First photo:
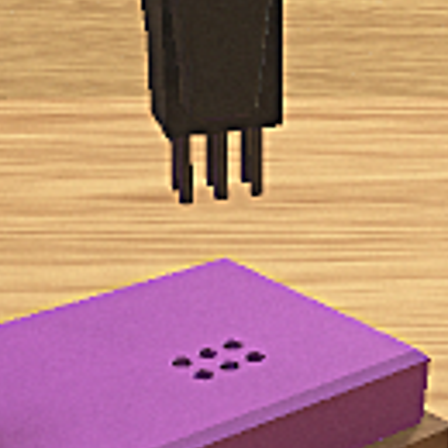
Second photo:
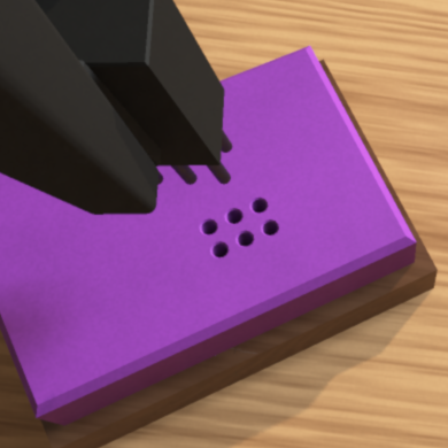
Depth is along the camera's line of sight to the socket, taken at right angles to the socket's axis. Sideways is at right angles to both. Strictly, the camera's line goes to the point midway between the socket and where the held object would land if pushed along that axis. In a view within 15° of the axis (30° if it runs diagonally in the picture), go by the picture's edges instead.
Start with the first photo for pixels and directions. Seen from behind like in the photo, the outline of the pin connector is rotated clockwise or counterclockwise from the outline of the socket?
clockwise
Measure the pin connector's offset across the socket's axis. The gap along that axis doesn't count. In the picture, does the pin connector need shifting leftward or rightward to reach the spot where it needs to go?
It needs shifting rightward.
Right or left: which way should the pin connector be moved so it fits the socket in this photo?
right
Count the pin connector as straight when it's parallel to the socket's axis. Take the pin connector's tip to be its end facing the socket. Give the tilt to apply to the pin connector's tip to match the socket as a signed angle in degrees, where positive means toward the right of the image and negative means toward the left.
-4°
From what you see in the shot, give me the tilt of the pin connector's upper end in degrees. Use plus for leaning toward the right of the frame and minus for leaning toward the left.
-4°
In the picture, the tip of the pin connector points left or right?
right
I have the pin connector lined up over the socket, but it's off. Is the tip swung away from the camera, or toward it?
Away from the camera.
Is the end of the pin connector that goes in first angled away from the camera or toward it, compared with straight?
away
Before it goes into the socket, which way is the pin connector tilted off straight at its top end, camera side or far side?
Camera side
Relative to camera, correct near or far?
Far
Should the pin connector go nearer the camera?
No
